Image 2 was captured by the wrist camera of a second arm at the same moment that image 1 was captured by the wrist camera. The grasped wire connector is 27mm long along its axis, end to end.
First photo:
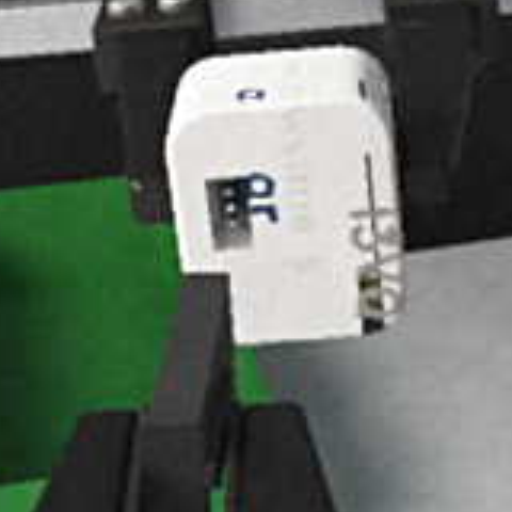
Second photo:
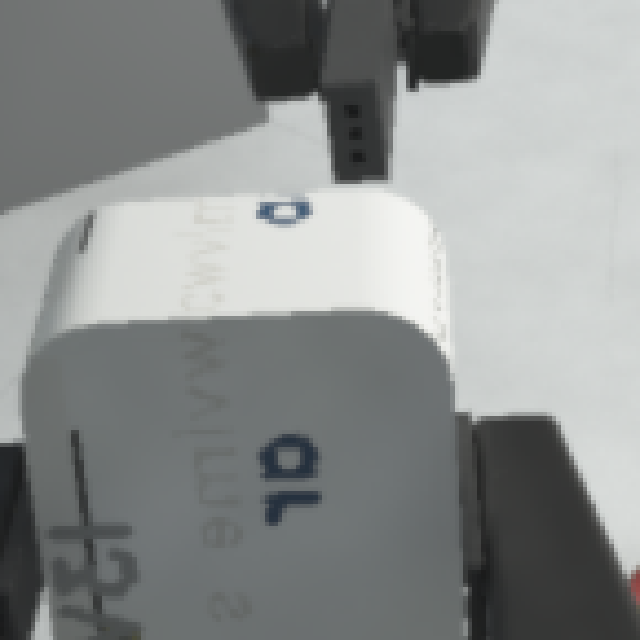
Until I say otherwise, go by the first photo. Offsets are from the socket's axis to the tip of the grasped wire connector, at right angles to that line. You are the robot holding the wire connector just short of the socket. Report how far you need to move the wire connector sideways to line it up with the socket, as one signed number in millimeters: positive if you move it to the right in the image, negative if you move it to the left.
+0.8 mm
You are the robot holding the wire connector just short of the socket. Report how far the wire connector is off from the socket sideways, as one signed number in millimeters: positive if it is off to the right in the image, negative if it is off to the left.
-0.8 mm
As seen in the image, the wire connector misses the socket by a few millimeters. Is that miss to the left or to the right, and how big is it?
To the left, 0.8 mm
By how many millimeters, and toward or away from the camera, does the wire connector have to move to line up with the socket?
3.4 mm away from the camera.
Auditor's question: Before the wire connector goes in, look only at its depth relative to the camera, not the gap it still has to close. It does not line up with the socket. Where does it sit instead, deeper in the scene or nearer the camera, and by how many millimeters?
Nearer the camera, 3.4 mm
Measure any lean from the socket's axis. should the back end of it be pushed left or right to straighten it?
right
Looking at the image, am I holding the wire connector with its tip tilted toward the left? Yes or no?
No
